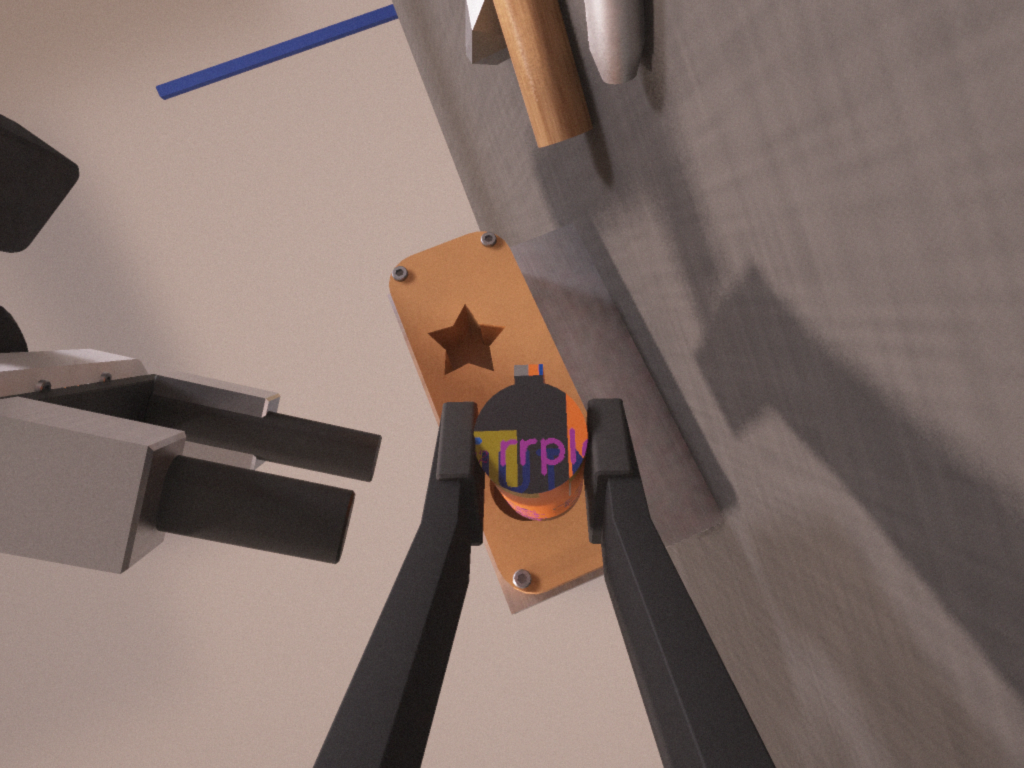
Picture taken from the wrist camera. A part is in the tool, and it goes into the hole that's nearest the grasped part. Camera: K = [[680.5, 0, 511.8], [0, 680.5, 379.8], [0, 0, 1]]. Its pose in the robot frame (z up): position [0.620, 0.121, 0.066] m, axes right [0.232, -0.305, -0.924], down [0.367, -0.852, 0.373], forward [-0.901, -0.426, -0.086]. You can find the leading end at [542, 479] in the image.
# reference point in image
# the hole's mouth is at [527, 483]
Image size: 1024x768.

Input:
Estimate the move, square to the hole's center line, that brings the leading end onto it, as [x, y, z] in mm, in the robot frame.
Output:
[-3.3, 3.5, 2.9]

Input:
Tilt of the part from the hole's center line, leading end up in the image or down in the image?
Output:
Up

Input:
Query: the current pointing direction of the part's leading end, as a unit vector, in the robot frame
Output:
[-0.73, -0.68, -0.05]

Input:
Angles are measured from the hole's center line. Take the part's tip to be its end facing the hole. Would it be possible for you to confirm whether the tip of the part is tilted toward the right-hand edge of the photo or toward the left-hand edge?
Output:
It is tilted toward the right-hand edge.

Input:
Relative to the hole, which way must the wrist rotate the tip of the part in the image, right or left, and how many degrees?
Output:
Left, 2 degrees

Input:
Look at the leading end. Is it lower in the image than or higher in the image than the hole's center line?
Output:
Lower

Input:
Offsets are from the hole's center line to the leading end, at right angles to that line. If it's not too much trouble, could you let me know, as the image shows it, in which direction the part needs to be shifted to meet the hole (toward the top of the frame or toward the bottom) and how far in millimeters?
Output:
Toward the top of the frame, 3.3 mm

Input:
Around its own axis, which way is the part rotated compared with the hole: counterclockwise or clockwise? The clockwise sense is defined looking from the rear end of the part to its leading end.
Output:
Clockwise

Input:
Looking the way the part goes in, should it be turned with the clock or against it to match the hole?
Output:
Against it

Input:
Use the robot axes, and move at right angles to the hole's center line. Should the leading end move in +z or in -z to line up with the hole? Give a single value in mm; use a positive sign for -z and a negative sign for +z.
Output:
-2.9

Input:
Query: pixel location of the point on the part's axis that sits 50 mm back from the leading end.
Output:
[531, 441]

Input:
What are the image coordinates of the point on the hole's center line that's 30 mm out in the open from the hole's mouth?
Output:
[524, 462]

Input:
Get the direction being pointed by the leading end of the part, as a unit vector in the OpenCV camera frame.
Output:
[0.08, 0.29, 0.95]

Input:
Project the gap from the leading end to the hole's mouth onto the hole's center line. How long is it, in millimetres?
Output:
Hard to tell from nearly end-on: probably 21 to 43 mm. A side view would settle it.

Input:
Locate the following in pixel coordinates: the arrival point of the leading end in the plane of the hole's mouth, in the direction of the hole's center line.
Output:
[542, 494]
